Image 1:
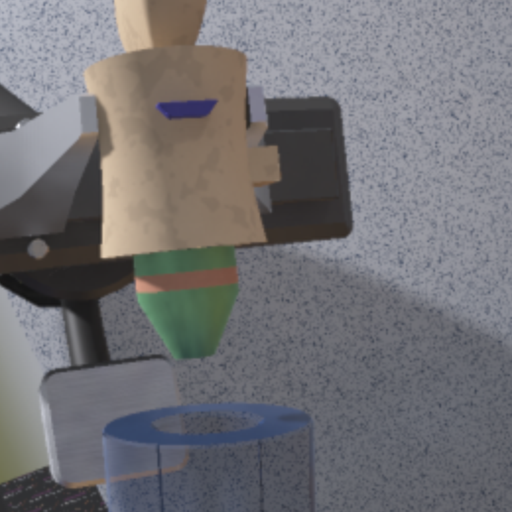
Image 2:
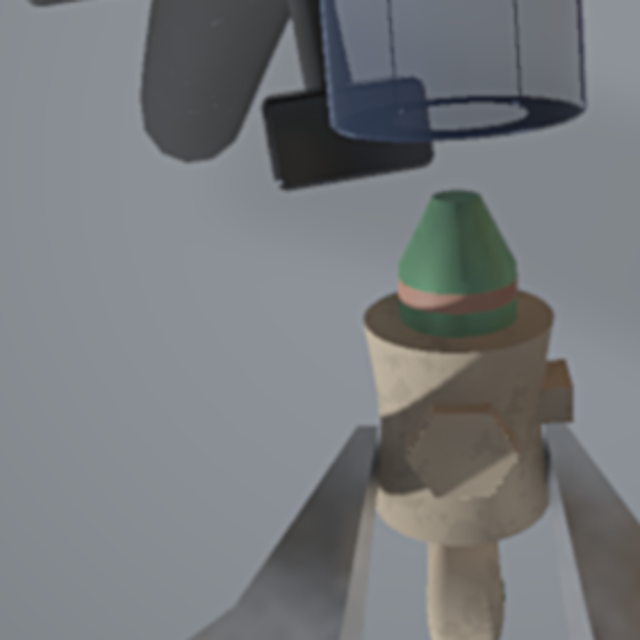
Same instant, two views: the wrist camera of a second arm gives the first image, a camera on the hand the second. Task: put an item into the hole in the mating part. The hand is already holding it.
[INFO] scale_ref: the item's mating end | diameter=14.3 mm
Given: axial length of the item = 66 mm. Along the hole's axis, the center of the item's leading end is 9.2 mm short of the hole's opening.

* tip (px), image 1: (194, 356)
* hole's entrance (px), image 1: (207, 421)
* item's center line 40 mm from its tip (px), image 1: (166, 76)
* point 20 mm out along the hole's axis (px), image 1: (200, 279)
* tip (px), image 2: (456, 195)
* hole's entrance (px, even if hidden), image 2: (459, 115)
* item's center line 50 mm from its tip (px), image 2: (463, 546)
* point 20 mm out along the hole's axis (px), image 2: (469, 276)
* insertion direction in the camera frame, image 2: [-0.06, -0.97, -0.23]
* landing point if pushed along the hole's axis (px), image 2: (451, 118)
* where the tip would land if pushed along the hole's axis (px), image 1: (198, 420)
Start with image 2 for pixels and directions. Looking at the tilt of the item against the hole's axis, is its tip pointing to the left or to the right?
right
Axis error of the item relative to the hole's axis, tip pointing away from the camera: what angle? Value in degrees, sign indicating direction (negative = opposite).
0
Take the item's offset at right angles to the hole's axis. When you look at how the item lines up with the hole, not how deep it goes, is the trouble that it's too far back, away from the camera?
No
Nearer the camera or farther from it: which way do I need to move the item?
Farther from it.
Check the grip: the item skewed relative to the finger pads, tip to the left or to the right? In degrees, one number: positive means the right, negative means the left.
0
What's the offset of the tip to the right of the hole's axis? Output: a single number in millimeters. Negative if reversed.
-0.9
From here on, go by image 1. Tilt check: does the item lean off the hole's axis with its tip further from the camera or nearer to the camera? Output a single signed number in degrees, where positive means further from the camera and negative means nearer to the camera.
0
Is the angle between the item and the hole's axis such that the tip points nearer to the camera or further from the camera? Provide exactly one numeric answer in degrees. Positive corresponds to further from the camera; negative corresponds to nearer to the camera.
0
